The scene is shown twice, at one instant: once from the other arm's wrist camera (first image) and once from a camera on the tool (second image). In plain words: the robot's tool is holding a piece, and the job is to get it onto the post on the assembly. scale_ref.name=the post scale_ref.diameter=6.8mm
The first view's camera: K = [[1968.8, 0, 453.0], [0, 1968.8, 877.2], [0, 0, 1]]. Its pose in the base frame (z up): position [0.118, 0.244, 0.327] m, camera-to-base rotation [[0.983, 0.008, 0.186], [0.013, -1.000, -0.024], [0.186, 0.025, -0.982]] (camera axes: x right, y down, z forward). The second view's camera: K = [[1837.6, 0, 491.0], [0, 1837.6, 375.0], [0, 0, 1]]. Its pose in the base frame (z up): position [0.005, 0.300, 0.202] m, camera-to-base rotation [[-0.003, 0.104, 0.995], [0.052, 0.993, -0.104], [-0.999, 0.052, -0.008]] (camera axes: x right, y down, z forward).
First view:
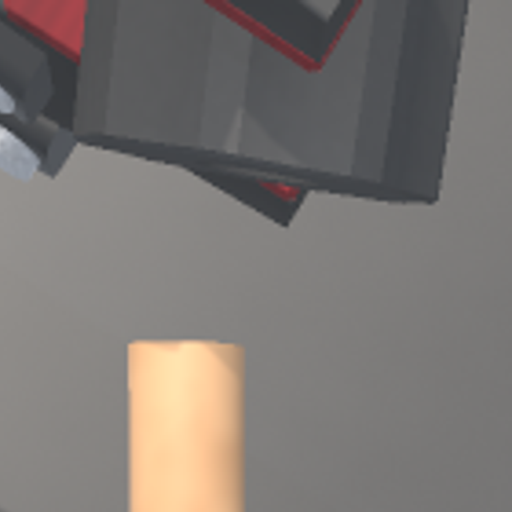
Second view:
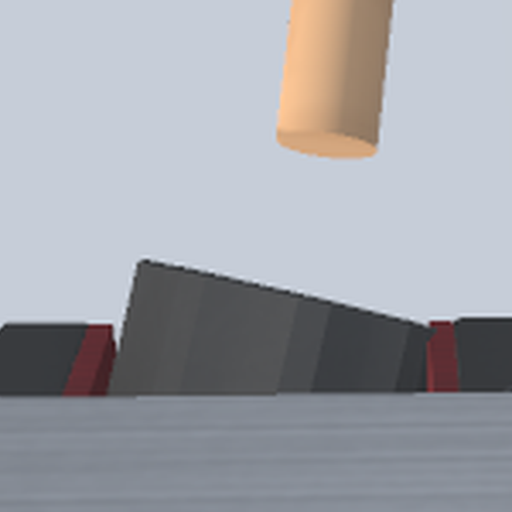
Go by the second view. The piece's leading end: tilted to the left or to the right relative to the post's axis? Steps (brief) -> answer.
Leading end at (292, 294)
10 mm back along its center line: (259, 438)
If it were straight, that would be at (275, 441)
The difference has a component of 17.2 px to the left
At about 14.96 px/mm, that's 17.2 / 14.96 = 1.1 mm
Its tail end leans asin(1.1 / 10) = 6° that way, so its leading end points to the right
Answer: Right

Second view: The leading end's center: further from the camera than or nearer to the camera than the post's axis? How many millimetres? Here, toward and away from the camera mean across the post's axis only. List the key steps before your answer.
The second view: leading end at (292, 294), post at (326, 145)
The first view: leading end at (255, 173), post at (187, 346)
Let g be the gap along the axis, d the offset away from the second view's camera, and s the offset to the right in the second view
s ≈ -1.1 mm
In the second view it looks 10.2 mm out along the axis: 0.97 g + 0.24 d = 10.2
In the first view it looks 3.9 mm across the axis (right is positive): 1.0 d + 0.06 s = 3.9
Solving: g = 9.5 mm, d = 4.0 mm
Answer: 4.0 mm further

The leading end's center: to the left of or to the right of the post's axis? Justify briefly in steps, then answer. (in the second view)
Leading end at (292, 294), post at (326, 145)
Gap along the axis ≈ 9.5 mm
Pushed straight on, it lands at (308, 157)
Its miss has a component of 16.8 px to the left
Scale that way ≈ 14.95 px/mm
Offset = 16.8 / 14.95 = 1.1 mm
Answer: Left

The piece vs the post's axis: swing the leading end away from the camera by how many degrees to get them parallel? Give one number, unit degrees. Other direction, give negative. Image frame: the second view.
8
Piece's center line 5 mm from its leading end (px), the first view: (267, 80)
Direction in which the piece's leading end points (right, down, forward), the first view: [-0.16, 0.95, 0.28]
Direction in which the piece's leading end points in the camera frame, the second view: [0.23, -0.97, 0.00]
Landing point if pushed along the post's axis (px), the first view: (255, 346)
